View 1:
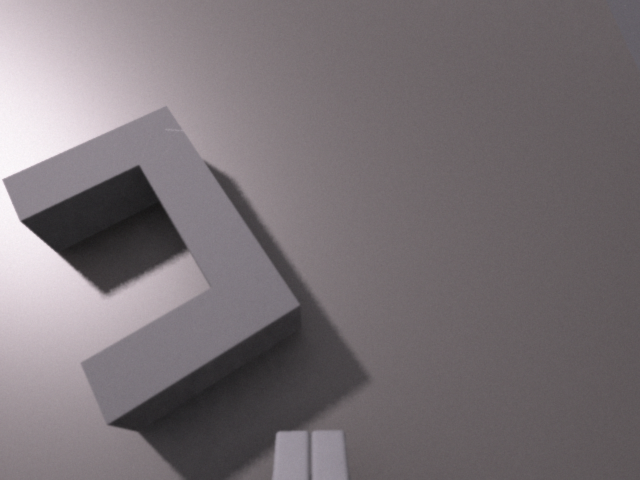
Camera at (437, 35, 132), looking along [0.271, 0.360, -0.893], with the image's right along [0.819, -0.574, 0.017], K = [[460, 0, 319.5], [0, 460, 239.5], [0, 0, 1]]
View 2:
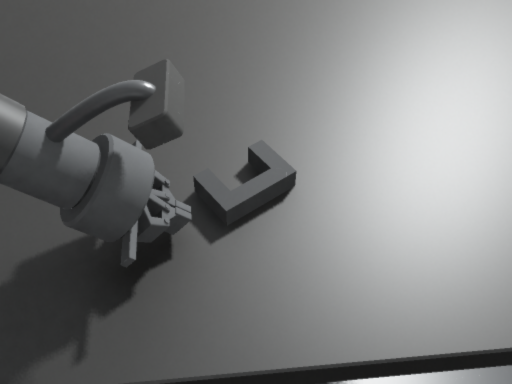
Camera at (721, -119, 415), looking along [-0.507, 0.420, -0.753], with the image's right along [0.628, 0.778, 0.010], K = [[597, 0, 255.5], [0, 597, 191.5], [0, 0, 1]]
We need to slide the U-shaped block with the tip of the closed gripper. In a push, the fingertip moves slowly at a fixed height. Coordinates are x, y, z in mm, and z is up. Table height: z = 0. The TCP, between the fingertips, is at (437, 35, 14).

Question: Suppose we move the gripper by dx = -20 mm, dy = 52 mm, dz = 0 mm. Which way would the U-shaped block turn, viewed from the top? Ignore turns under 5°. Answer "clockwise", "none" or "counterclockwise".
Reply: clockwise
